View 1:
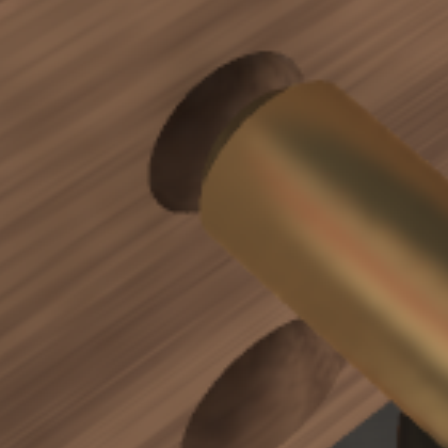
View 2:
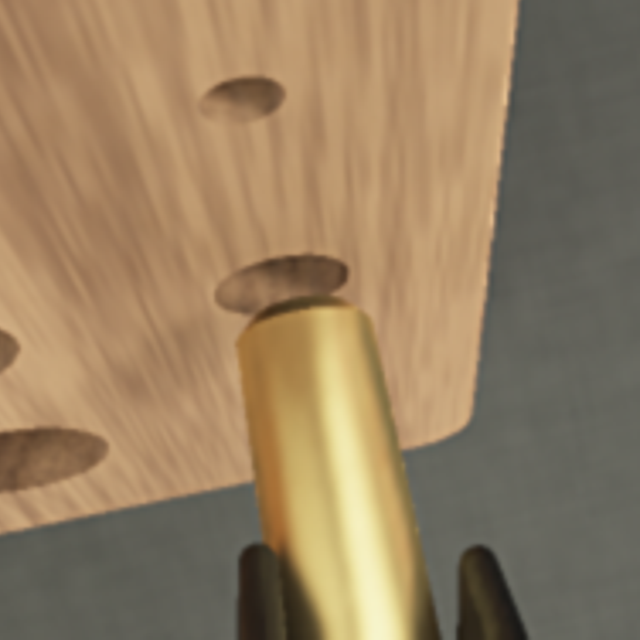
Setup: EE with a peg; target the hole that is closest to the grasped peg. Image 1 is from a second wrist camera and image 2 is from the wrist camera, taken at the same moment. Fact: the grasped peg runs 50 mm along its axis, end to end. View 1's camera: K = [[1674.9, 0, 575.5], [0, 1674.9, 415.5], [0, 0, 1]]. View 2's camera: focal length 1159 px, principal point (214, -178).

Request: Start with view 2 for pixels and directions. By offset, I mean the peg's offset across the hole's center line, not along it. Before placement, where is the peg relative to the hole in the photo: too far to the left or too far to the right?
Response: It's too far to the right.
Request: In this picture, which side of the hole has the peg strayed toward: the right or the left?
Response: It has strayed toward the right.
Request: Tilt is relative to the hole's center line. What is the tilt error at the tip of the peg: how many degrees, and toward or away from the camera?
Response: 2° toward the camera
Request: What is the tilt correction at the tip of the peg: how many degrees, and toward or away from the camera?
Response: 2° away from the camera
